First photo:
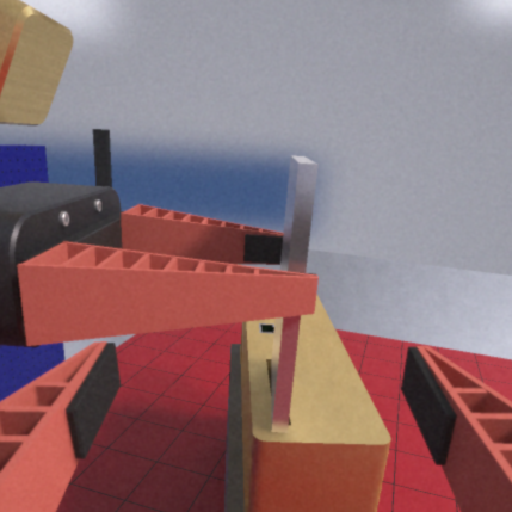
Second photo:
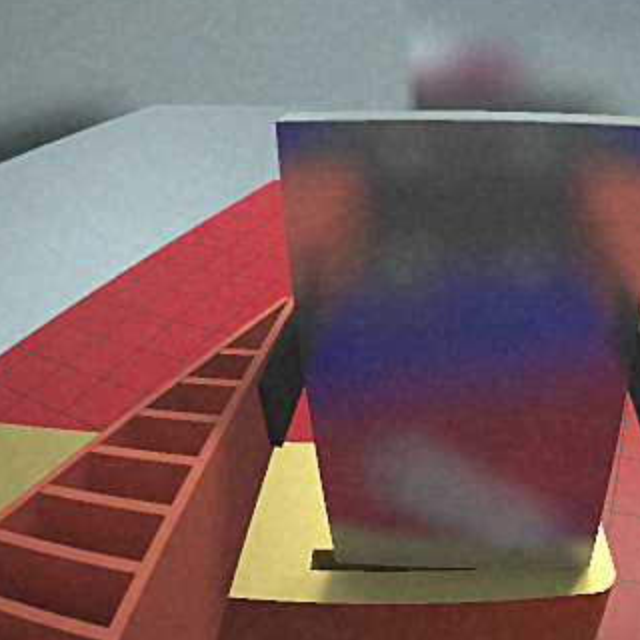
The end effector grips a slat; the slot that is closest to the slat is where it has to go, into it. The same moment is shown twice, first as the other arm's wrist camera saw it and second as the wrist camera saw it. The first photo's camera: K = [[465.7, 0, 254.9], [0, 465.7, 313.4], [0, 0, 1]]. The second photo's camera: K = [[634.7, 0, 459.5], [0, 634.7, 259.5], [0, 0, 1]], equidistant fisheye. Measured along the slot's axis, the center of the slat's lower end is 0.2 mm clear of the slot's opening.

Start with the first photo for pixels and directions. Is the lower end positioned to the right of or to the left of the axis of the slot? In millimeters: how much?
0.7 mm right
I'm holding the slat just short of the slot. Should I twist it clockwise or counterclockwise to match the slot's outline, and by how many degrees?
Counterclockwise, 4.0 degrees.
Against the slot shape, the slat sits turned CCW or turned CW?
CW
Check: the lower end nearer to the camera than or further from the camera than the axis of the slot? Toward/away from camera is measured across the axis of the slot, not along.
nearer
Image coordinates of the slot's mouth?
[277, 387]
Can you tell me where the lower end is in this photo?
[278, 394]
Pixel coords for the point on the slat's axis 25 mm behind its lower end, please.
[283, 342]
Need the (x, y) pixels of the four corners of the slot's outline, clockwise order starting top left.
[266, 358], [278, 359], [291, 425], [275, 424]
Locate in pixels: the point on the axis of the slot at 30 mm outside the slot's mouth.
[282, 326]
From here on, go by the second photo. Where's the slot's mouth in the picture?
[437, 559]
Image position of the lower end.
[463, 558]
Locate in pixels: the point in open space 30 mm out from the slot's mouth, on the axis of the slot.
[435, 468]
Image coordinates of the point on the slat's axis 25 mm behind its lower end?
[464, 483]
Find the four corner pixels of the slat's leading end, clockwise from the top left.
[340, 543], [586, 547], [589, 567], [336, 562]
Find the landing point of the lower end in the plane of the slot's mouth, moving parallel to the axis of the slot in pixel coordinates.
[463, 559]
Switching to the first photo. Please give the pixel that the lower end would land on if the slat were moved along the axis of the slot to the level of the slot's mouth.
[278, 394]
